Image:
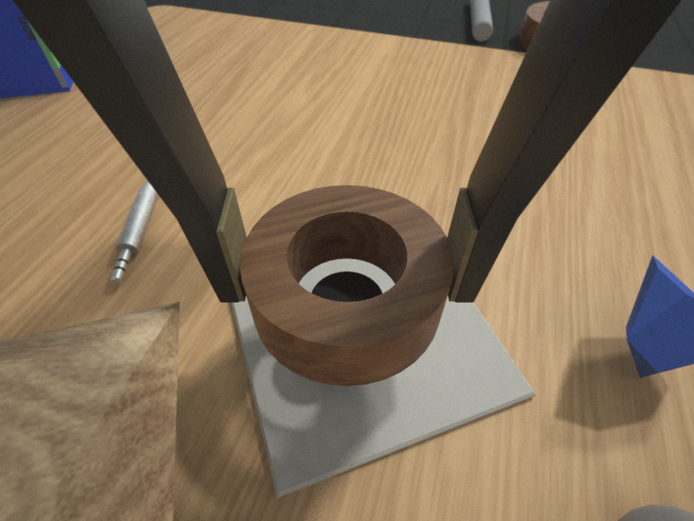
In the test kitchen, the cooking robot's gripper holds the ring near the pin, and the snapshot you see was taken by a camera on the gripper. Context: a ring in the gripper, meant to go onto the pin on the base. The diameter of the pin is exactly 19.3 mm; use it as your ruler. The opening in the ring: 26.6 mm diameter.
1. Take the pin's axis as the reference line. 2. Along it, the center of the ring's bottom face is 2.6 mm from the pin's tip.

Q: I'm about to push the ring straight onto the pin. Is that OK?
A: Yes. It's lined up and straight, so slide it straight on.
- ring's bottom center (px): x=346, y=298
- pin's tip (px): x=346, y=300
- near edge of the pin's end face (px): x=346, y=332
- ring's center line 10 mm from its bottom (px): x=346, y=273
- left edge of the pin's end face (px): x=309, y=300
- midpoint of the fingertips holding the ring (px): x=347, y=280
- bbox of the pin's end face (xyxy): [309, 271, 384, 332]
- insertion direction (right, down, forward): [0.00, 0.65, 0.76]
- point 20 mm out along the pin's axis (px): x=347, y=248
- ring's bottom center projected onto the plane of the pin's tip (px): x=346, y=304
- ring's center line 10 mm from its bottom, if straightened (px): x=346, y=273
